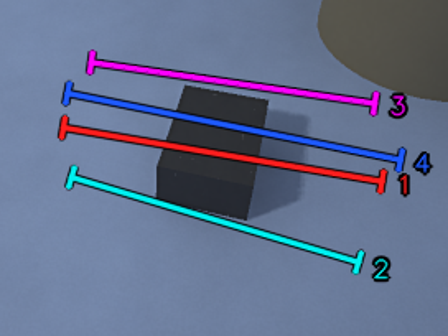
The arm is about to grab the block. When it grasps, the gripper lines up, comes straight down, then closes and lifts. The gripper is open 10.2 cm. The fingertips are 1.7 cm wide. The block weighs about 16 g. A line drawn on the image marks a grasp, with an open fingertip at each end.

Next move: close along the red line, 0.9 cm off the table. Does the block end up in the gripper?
Yes.
